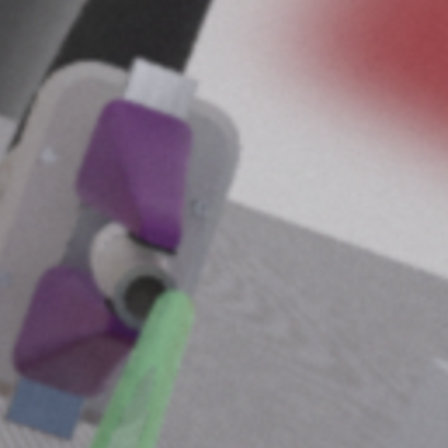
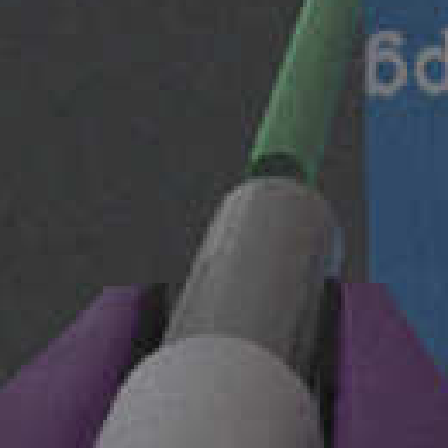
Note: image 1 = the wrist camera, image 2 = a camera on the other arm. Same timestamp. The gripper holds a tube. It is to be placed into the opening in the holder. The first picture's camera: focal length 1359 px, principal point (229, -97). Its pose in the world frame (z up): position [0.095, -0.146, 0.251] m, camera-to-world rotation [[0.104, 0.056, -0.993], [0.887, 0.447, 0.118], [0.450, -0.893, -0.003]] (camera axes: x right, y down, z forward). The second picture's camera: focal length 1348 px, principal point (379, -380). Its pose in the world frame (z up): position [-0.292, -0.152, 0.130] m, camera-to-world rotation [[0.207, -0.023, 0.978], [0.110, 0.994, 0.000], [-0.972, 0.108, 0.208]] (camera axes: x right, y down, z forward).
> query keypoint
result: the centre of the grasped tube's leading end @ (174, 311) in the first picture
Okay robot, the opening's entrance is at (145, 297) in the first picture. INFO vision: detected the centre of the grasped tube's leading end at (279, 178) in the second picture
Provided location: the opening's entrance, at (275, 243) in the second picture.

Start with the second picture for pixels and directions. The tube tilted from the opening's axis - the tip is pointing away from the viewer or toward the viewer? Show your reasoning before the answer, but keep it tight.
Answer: Tip at (279, 178)
30 mm back along its center line: (321, 41)
If it were straight, that would be at (310, 84)
The difference has a component of 45.9 px toward the viewer
At about 7.45 px/mm, that's 45.9 / 7.45 = 6.2 mm
Its back end leans asin(6.2 / 30) = 12° that way, so its tip points away from the viewer
So: away
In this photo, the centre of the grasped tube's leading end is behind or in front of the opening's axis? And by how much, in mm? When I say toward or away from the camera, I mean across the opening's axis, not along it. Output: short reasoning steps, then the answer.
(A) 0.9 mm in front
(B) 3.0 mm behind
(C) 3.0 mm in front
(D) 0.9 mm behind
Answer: The second picture: tip at (279, 178), opening at (275, 243)
The first picture: tip at (174, 311), opening at (145, 297)
Let g be the gap along the axis, d the offset away from the second picture's camera, and s the offset to the right in the second picture
s ≈ -1.6 mm
In the second picture it looks 6.3 mm out along the axis: 0.44 g - 0.9 d - 0.01 s = 6.3
In the first picture it looks 4.7 mm out along the axis: 0.23 g + 0.47 d + 0.85 s = 4.7
Solving: g = 20.3 mm, d = 3.0 mm
So: B
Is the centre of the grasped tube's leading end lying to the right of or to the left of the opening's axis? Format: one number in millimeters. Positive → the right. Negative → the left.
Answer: -1.6
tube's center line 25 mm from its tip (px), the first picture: (162, 342)
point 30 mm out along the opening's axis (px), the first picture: (164, 333)
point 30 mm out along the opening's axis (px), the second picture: (311, 124)
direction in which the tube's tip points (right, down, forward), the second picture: [-0.11, 0.21, -0.97]
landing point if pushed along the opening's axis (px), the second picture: (250, 266)
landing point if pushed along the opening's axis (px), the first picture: (161, 288)
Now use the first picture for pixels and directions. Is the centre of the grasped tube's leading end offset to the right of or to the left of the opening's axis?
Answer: right
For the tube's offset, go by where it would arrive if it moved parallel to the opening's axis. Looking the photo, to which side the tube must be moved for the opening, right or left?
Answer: Left
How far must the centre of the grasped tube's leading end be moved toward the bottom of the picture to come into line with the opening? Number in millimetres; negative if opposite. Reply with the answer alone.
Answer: 1.5
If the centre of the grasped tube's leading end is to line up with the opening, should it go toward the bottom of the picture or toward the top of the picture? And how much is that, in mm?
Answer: down, 1.5 mm
